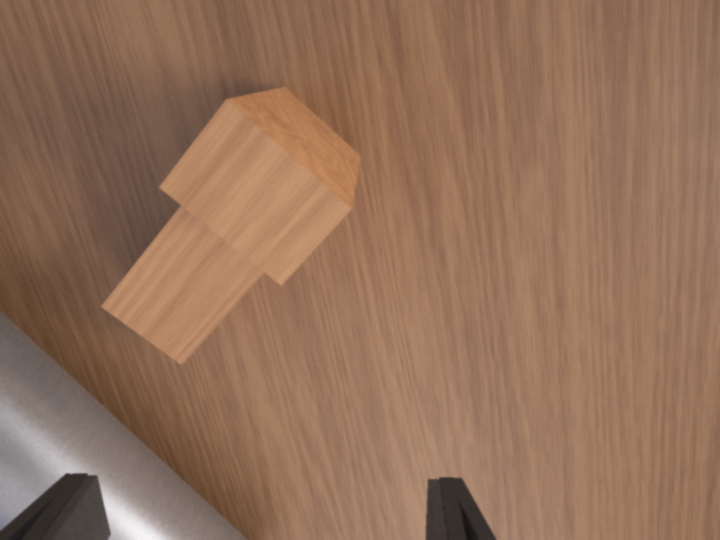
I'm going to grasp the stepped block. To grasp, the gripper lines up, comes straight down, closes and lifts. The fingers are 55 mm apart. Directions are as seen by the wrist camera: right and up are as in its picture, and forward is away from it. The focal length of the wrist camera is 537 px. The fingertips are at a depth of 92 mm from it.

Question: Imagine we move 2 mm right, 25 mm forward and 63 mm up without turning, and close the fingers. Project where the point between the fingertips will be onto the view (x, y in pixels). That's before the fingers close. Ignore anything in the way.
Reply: (295, 164)

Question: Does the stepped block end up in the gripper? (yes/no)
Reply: yes

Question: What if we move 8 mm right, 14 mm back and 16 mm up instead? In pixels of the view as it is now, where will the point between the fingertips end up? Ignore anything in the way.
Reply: (305, 434)
